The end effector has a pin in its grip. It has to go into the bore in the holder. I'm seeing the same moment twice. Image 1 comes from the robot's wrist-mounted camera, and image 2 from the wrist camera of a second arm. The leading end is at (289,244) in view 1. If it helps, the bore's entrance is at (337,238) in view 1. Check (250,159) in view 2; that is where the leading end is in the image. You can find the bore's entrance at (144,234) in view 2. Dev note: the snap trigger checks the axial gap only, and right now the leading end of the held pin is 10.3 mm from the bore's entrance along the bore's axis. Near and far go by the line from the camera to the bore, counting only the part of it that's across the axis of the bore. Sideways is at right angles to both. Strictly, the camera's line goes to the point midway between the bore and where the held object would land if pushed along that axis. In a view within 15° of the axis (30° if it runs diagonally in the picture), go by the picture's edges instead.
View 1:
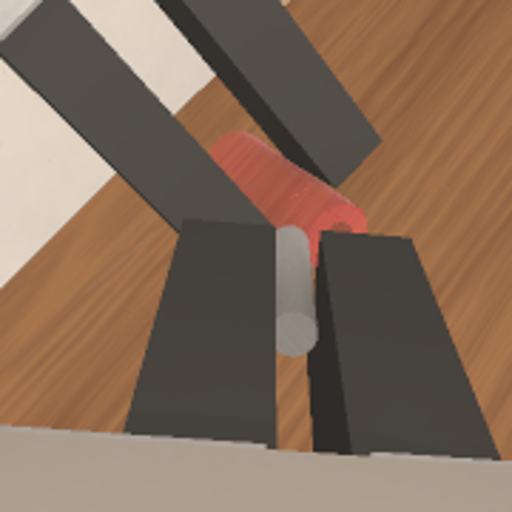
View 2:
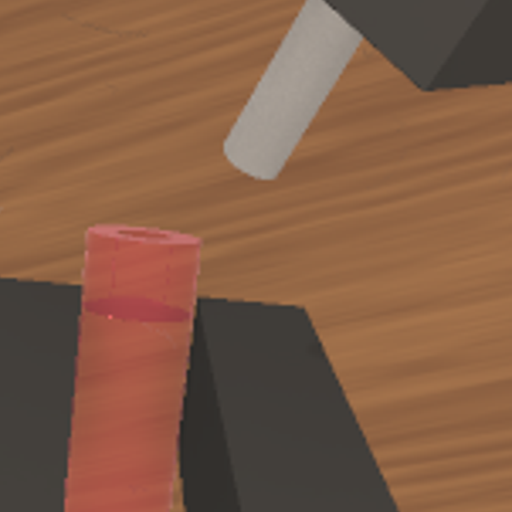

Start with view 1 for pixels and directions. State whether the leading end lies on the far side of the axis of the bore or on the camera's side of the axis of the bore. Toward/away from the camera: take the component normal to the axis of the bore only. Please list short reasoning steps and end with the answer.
View 1: leading end at (289,244), bore at (337,238)
View 2: leading end at (250,159), bore at (144,234)
Let g be the gap along the axis, d the offset away from view 1's camera, and s the offset downward in view 1
s ≈ 5.6 mm
In view 1 it looks -5.5 mm out along the axis: 0.71 g + 0.7 d - 0.02 s = -5.5
In view 2 it looks 8.2 mm out along the axis: 0.99 g + 0.12 d + 0.03 s = 8.2
Solving: g = 10.3 mm, d = -18.2 mm
=> Camera's side

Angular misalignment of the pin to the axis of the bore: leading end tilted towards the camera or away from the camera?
Away
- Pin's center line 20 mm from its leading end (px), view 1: (291,292)
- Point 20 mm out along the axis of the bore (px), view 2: (164,49)
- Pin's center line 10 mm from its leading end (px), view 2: (302,73)
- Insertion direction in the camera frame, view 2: [-0.10, 0.97, 0.23]
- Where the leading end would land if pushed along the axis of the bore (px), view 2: (237,265)
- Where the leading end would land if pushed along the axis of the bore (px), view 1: (254,217)

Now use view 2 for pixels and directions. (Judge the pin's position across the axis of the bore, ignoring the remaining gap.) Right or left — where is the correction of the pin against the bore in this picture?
Left

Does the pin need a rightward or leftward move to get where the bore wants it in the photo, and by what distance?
Leftward, 10.0 mm
